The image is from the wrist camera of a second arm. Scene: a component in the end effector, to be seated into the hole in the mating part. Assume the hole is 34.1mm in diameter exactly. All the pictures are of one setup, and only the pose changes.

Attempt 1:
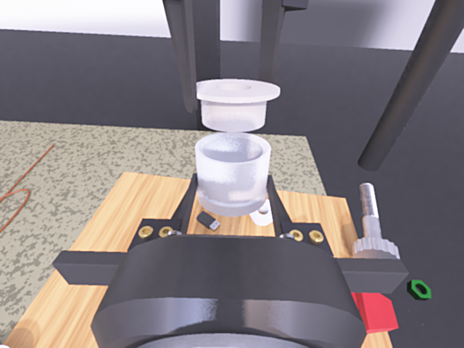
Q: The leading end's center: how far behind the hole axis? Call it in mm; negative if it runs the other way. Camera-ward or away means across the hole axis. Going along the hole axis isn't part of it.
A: 0.0
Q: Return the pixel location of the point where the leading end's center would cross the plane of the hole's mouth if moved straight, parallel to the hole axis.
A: (232, 145)

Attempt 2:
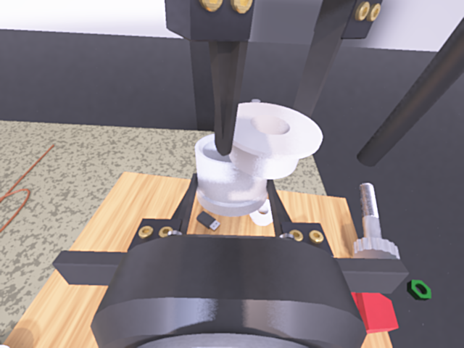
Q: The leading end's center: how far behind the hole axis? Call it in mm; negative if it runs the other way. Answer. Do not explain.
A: -17.5
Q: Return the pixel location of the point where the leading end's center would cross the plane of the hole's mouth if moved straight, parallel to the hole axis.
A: (261, 162)

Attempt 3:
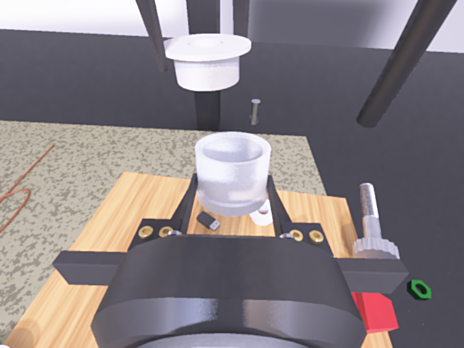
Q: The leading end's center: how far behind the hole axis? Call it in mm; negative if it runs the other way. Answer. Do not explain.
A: 14.4
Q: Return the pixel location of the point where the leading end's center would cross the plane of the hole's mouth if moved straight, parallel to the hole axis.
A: (210, 135)

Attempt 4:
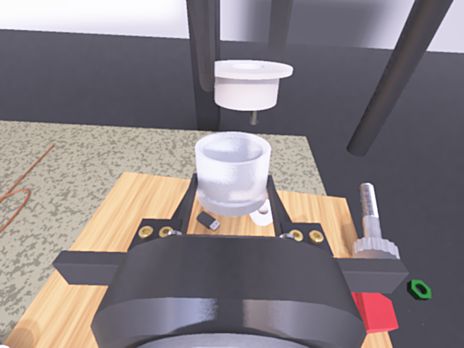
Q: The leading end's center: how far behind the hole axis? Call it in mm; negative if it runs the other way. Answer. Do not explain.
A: 7.8
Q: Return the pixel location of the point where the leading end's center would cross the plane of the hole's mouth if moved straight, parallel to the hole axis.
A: (243, 140)

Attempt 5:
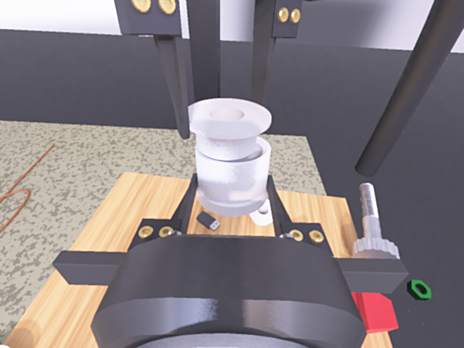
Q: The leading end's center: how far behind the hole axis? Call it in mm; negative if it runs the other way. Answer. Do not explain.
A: -2.3
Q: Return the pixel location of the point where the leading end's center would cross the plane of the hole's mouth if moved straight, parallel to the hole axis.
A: (226, 147)

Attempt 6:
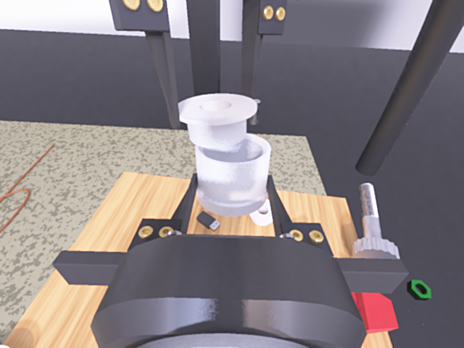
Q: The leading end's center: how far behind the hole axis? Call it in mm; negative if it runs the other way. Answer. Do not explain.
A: 6.6
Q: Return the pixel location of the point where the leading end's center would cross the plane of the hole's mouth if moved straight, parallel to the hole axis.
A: (218, 141)

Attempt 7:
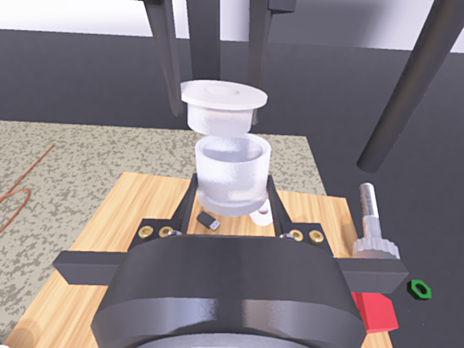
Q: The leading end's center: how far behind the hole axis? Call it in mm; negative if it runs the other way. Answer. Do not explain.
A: -1.0
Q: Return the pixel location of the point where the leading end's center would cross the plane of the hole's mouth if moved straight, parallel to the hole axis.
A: (219, 146)

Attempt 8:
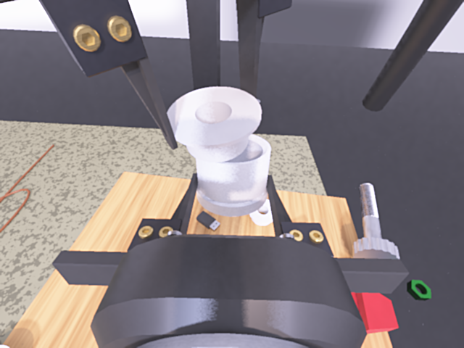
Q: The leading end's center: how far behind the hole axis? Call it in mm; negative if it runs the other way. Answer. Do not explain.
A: -6.1
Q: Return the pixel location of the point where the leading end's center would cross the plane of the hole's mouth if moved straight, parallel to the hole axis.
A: (217, 150)
